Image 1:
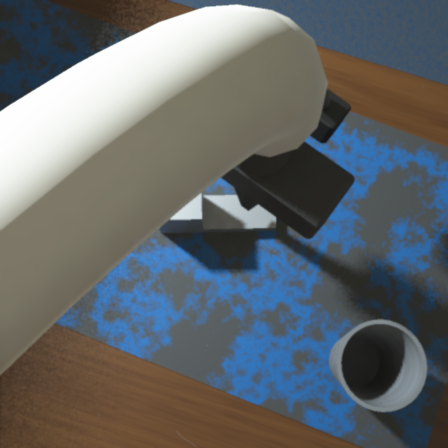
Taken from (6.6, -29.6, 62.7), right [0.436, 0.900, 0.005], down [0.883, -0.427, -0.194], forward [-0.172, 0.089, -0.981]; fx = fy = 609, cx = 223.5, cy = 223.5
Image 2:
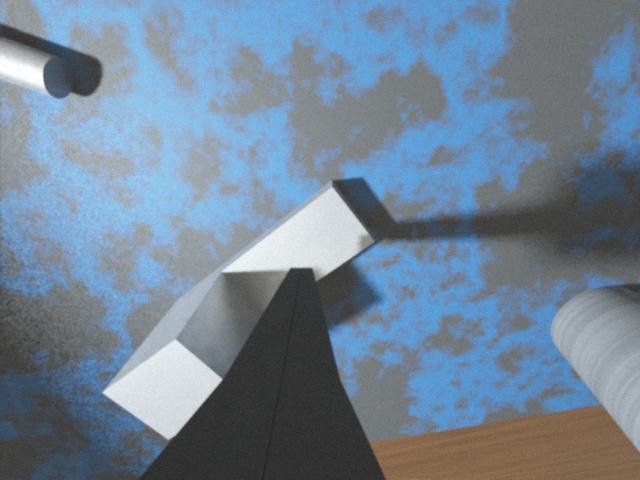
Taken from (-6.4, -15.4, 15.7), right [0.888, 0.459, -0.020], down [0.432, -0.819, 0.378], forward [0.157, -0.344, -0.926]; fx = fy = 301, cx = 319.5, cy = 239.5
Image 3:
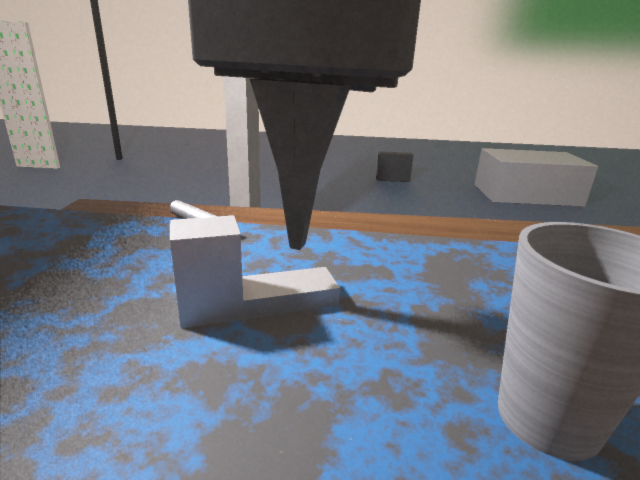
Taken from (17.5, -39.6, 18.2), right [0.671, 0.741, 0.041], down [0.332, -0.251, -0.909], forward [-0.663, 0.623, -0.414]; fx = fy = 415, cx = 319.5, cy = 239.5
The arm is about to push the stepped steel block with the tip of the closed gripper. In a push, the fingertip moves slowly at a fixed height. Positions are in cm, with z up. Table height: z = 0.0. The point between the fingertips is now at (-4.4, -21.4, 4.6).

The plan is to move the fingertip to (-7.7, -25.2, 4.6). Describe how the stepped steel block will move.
It slides, and turns counterclockwise by about 10° (seen from above).

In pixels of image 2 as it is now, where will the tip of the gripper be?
(196, 313)

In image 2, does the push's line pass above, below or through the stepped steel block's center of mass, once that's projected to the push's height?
Above it
